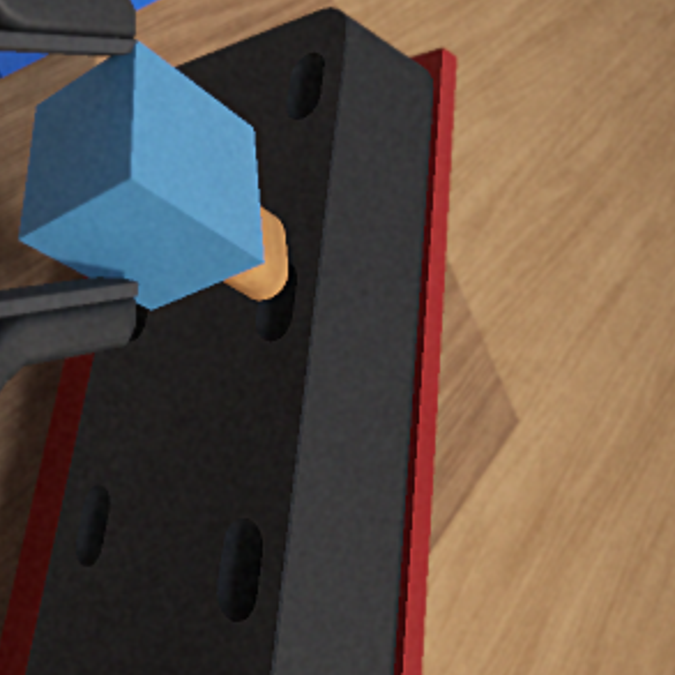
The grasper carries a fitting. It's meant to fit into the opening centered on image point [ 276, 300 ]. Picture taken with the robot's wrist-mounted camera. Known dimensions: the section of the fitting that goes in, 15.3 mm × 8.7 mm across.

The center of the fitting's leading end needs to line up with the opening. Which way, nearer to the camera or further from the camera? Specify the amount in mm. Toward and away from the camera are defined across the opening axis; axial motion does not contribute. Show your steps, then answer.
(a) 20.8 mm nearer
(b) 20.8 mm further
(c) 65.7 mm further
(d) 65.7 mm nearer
Tip at x=265, y=258, opening at x=276, y=300
Gap along the axis ≈ 25.1 mm
Pushed straight in, it lands at x=365, y=303
Its miss has a component of 83.8 px nearer to the camera
Scale that way ≈ 4.03 px/mm
Offset = 83.8 / 4.03 = 20.8 mm
Answer: b
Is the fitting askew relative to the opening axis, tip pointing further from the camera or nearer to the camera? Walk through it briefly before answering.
Tip at x=265, y=258
30 mm back along its center line: x=138, y=176
If it were straight, that would be at x=122, y=193
The difference has a component of 6.6 px nearer to the camera
At about 3.65 px/mm, that's 6.6 / 3.65 = 1.8 mm
Its back end leans asin(1.8 / 30) = 3° that way, so its tip points further from the camera
Answer: further
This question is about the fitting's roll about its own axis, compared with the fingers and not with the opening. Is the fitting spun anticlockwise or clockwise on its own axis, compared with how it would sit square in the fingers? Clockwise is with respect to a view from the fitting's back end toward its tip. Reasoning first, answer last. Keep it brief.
Across its tip, its midline runs from x=245, y=266 to x=286, y=249
Square in the fingers, that would run from x=247, y=254 to x=285, y=261
So it's rolled about 30° anticlockwise
Answer: anticlockwise
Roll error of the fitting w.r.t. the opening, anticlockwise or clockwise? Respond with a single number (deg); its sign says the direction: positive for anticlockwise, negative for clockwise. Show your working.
Across its tip, its midline runs from x=245, y=266 to x=286, y=249
Matched to the opening, that would run from x=246, y=259 to x=286, y=257
So it's rolled about 18° anticlockwise
Answer: 18
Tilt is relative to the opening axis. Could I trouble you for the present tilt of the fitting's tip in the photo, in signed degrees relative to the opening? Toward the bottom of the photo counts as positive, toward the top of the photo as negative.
+6°
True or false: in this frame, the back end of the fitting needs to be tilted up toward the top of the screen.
False
